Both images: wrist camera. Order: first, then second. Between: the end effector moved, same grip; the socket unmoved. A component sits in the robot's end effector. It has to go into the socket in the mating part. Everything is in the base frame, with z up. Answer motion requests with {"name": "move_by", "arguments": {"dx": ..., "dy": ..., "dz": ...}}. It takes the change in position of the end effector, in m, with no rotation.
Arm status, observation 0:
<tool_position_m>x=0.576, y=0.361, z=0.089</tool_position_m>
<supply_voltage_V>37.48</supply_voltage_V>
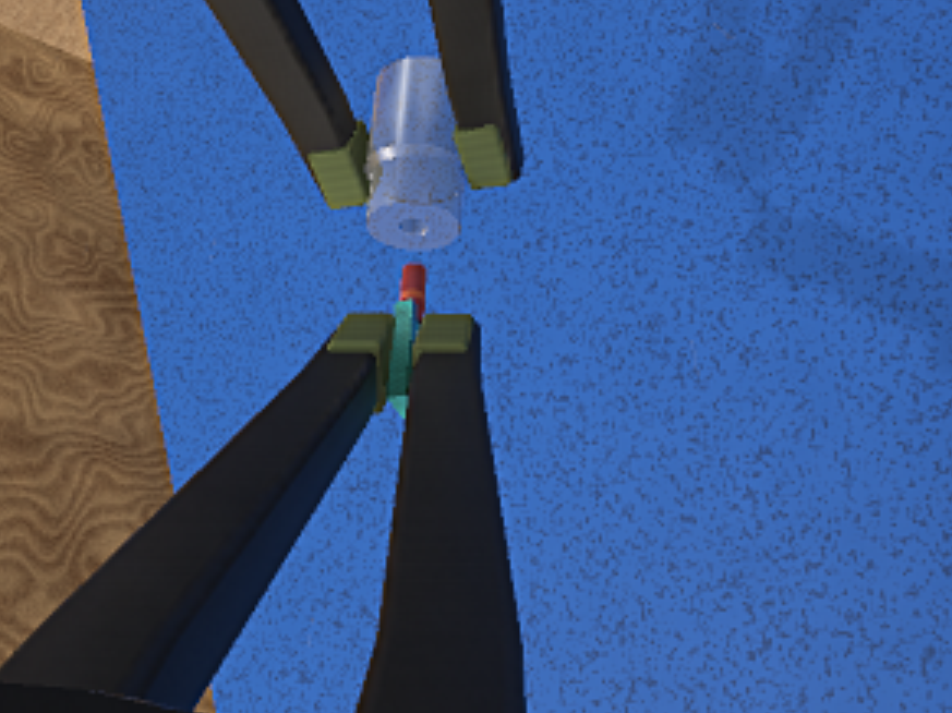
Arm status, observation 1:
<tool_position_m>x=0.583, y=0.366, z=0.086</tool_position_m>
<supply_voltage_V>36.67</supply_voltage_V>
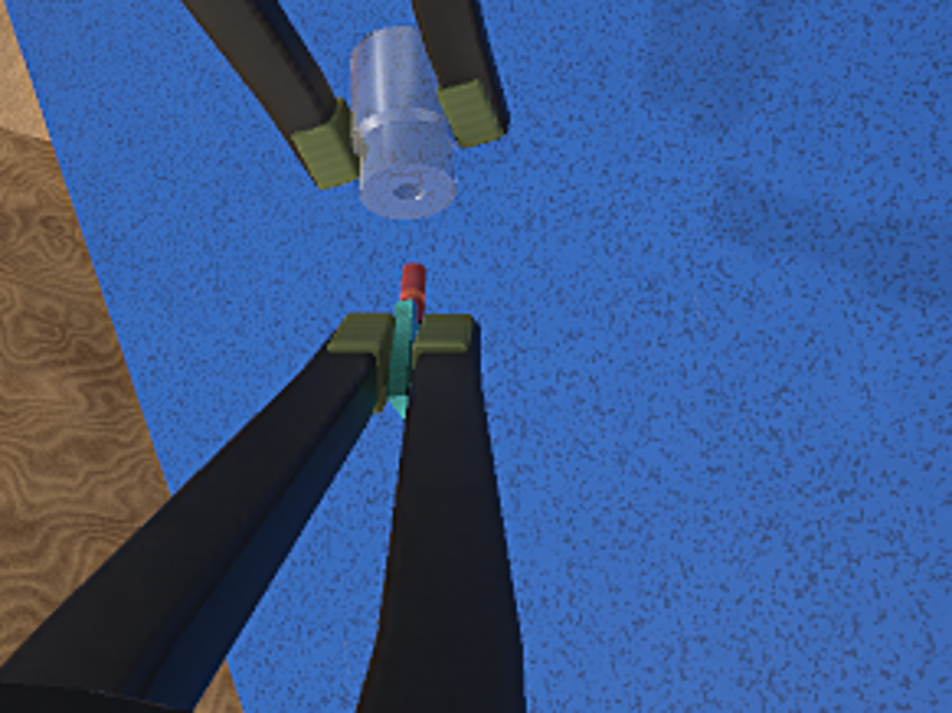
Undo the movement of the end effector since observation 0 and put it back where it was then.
{"name": "move_by", "arguments": {"dx": -0.007, "dy": -0.005, "dz": 0.003}}
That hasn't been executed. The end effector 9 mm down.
{"name": "move_by", "arguments": {"dx": 0.000, "dy": 0.000, "dz": -0.009}}
